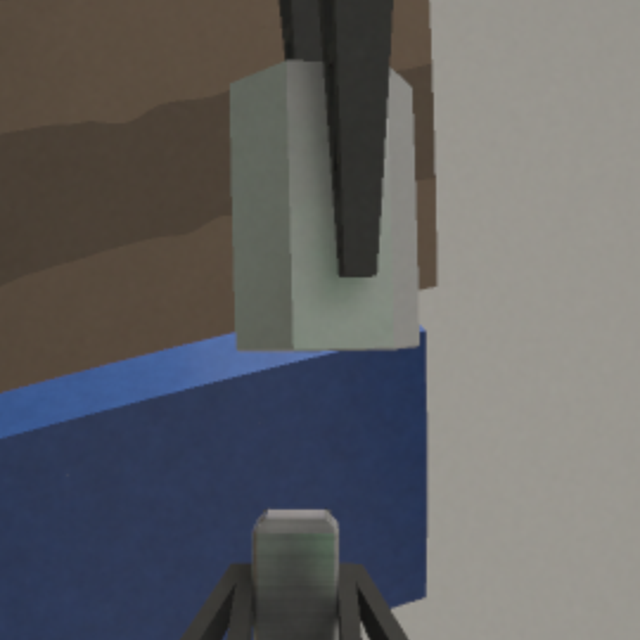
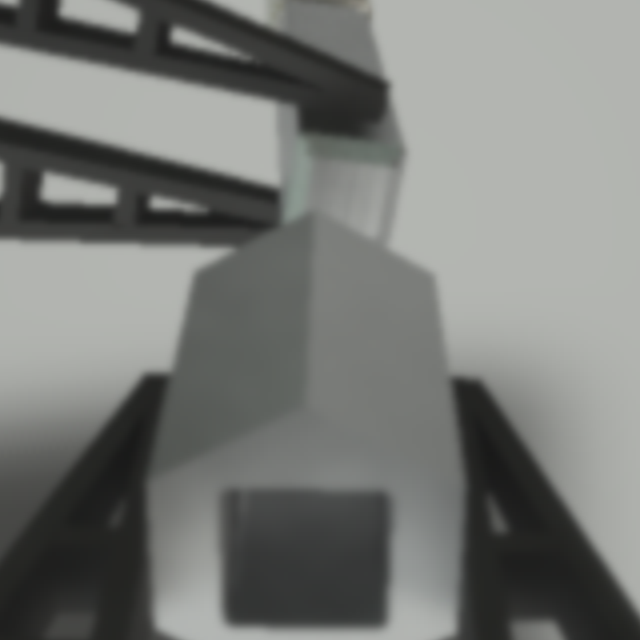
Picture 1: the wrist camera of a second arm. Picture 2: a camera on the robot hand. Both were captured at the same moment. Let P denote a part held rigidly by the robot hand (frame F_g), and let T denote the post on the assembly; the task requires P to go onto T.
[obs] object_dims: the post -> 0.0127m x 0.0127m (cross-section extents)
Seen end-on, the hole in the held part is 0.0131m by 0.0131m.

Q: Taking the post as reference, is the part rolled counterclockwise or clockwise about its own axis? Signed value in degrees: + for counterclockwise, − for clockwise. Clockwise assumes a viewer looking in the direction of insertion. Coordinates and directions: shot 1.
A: 8.4
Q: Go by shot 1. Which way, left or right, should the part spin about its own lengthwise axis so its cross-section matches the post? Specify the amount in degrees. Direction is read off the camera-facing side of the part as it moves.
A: left, 8.4 deg
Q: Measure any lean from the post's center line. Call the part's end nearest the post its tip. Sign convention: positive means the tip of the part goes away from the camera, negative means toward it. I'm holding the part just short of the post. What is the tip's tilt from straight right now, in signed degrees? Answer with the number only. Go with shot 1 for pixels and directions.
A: 3.8
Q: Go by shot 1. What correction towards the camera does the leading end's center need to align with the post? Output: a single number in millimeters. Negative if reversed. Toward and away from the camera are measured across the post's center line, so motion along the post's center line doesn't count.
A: -3.9
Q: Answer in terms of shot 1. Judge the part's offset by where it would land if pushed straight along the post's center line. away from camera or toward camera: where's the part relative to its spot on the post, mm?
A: toward camera, 3.9 mm
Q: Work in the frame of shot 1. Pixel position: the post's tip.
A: (296, 513)
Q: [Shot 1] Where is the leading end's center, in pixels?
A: (329, 348)
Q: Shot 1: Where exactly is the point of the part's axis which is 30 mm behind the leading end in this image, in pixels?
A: (324, 144)
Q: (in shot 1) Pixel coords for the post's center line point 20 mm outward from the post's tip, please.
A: (295, 380)
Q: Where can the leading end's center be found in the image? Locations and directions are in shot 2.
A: (314, 334)
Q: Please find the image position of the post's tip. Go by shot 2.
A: (345, 197)
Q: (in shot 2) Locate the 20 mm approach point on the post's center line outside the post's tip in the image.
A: (357, 274)
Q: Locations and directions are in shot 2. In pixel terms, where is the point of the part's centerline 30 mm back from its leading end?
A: (307, 496)
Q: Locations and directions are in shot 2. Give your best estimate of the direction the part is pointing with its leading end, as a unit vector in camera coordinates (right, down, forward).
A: [-0.01, -0.38, 0.93]
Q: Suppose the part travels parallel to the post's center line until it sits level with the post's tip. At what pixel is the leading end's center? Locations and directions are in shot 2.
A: (304, 232)
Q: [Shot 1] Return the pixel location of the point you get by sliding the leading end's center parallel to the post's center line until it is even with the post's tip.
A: (328, 517)
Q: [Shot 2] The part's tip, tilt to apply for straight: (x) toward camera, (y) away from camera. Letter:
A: x
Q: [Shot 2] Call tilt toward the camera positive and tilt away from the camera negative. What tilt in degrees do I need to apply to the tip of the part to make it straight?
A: +2.4°
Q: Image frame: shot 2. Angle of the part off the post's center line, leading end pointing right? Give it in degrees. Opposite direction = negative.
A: 3.2
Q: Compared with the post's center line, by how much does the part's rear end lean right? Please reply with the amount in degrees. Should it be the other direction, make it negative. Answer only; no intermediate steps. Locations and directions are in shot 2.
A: -3.2
